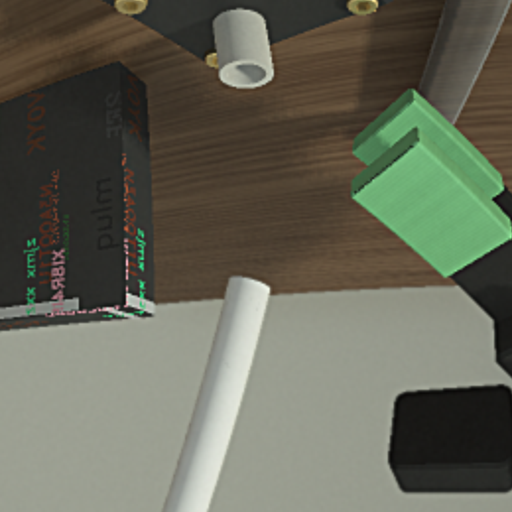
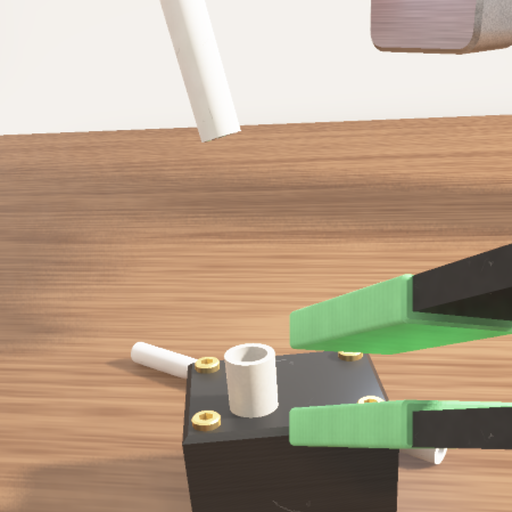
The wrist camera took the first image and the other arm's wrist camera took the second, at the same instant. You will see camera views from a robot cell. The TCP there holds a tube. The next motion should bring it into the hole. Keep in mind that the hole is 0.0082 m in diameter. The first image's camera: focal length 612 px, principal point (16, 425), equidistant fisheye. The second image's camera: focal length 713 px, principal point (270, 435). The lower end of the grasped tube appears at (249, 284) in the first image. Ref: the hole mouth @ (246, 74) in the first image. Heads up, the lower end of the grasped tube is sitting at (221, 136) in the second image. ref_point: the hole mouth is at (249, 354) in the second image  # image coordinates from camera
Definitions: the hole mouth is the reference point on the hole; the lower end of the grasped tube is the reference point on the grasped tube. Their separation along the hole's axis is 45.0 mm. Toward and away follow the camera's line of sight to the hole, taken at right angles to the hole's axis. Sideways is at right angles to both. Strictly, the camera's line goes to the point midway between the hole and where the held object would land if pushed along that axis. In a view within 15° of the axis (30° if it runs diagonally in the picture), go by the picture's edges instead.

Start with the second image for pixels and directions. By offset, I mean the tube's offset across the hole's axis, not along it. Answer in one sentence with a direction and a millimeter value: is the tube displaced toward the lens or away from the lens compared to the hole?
It is displaced 2.5 mm away from the lens.
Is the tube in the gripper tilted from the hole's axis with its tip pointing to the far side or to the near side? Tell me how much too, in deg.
11° to the near side
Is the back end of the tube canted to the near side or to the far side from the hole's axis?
far side
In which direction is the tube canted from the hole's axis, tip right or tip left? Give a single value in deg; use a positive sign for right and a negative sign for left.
12
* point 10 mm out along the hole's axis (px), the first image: (251, 116)
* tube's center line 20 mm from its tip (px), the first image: (221, 389)
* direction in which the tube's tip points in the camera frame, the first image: [0.28, -0.96, -0.07]
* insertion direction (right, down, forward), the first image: [0.02, -1.00, -0.01]
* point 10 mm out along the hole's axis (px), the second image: (245, 311)
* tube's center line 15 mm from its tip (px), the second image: (196, 52)
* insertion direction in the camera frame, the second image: [0.06, 0.85, 0.52]
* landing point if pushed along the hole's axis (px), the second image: (240, 350)
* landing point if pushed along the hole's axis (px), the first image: (231, 72)
